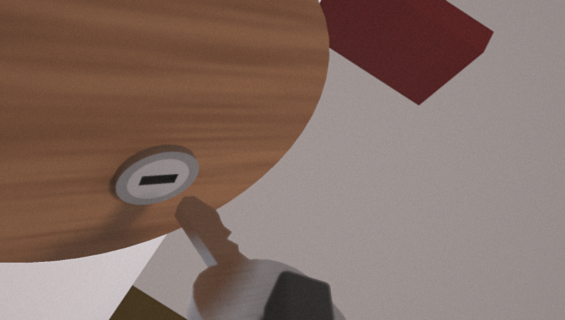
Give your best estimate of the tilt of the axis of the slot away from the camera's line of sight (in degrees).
56°

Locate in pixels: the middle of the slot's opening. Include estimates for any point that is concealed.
[158, 179]

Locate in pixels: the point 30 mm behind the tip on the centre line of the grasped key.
[259, 302]

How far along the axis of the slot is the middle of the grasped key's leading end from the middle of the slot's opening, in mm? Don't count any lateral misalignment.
9.5 mm

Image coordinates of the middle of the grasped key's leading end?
[187, 201]

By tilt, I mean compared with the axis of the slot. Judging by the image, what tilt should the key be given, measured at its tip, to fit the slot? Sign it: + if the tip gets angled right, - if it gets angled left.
9°

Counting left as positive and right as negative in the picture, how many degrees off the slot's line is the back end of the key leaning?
-9°

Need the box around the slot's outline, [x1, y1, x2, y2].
[138, 173, 178, 185]

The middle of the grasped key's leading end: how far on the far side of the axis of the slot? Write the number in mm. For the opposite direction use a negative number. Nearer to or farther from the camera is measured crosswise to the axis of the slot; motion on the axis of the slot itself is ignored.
-2.6

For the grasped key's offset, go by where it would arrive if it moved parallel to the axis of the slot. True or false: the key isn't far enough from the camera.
True

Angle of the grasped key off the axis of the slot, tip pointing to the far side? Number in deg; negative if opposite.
16

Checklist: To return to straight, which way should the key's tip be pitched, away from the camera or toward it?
The tip should be pitched 16° toward the camera.

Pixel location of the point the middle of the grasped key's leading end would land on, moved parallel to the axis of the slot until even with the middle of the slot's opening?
[173, 166]
